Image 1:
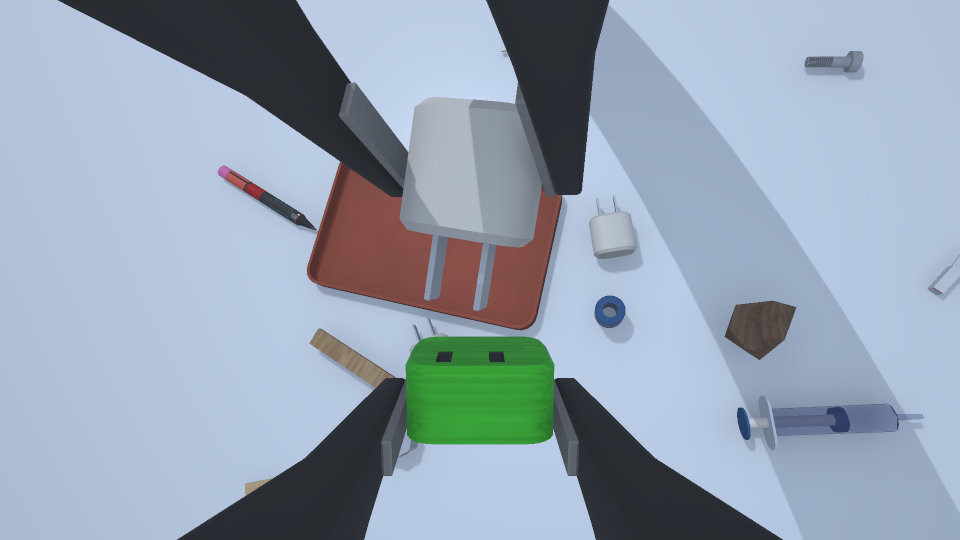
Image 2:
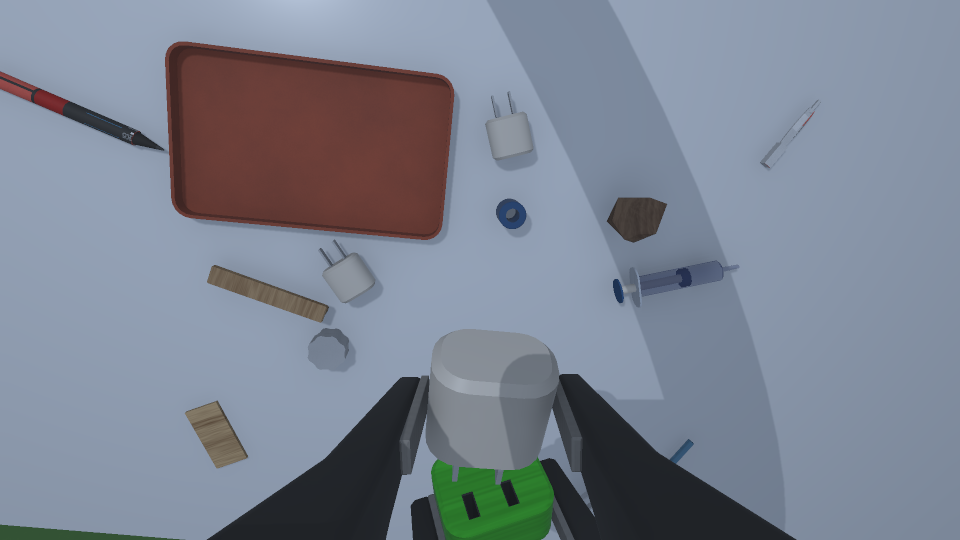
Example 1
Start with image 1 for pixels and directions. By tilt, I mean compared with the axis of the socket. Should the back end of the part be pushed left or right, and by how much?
Left, 9°
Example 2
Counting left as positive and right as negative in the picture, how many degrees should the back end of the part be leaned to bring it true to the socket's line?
9°
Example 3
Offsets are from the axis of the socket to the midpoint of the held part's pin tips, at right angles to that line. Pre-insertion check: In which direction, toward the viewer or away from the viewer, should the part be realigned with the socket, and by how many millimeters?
Toward the viewer, 1.8 mm
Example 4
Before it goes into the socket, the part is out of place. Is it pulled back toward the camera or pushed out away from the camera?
Pushed out
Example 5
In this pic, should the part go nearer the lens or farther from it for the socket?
Nearer
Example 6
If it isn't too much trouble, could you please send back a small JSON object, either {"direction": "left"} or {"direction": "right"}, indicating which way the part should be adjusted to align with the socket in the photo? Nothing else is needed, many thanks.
{"direction": "right"}
